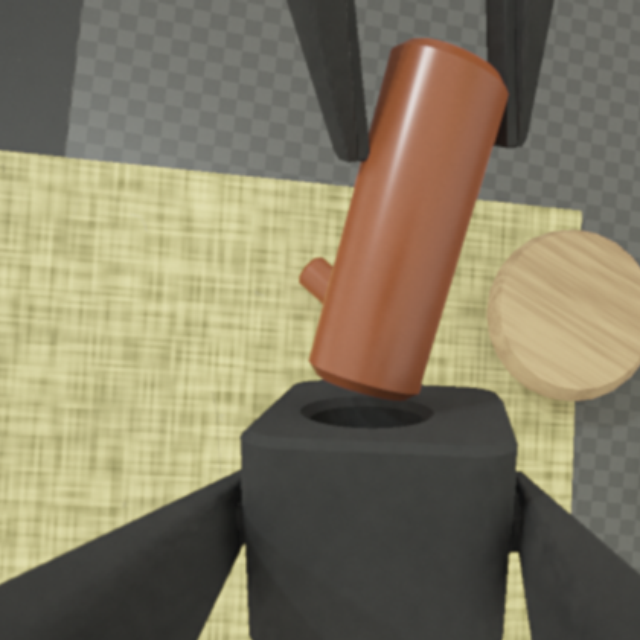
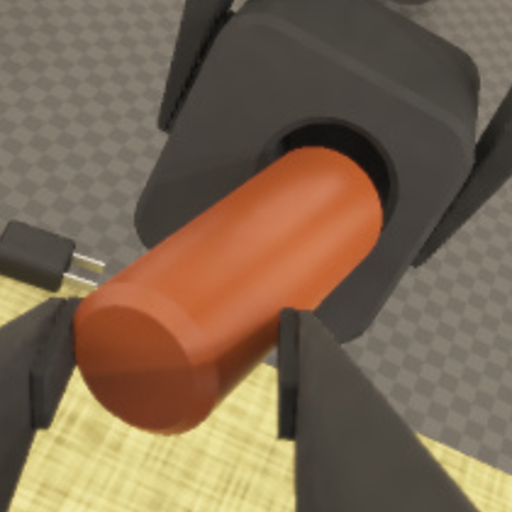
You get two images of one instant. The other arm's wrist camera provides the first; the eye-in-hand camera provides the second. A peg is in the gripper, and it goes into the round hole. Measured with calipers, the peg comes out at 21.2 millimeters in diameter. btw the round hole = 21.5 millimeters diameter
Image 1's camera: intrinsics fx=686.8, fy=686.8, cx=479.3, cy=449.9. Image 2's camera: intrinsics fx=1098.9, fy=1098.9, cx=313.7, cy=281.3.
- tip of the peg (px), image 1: [361, 386]
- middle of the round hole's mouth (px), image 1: [368, 411]
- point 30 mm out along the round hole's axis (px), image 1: [370, 244]
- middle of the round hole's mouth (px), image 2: [325, 186]
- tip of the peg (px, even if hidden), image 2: [326, 204]
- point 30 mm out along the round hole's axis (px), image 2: [294, 268]
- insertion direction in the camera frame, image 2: [0.16, -0.47, 0.87]
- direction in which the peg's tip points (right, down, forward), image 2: [0.41, -0.40, 0.82]
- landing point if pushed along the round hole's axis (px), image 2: [330, 194]
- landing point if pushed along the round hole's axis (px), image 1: [361, 409]

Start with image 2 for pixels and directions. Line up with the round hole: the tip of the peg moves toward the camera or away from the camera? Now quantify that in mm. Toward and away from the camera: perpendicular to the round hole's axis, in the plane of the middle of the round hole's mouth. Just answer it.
toward, 1.0 mm

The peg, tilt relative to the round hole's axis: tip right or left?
right
